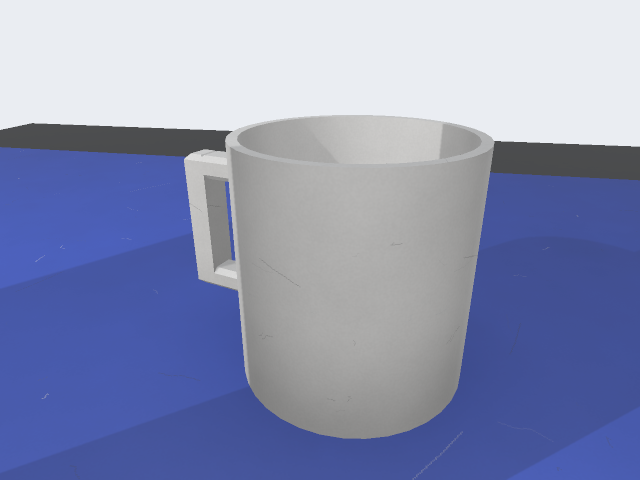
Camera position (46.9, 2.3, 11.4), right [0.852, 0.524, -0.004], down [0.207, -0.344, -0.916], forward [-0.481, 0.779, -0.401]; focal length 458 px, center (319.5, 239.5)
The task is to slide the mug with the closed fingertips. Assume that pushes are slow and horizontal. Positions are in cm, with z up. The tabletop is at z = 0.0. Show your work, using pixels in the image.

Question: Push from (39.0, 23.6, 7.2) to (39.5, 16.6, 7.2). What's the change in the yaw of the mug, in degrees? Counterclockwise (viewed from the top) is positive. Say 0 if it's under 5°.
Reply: Center of mass: (338, 270)
Path: (412, 132) to (355, 165)
The line of the push goes through the center of mass.
That leaves almost no lever to turn it.
Answer: 0
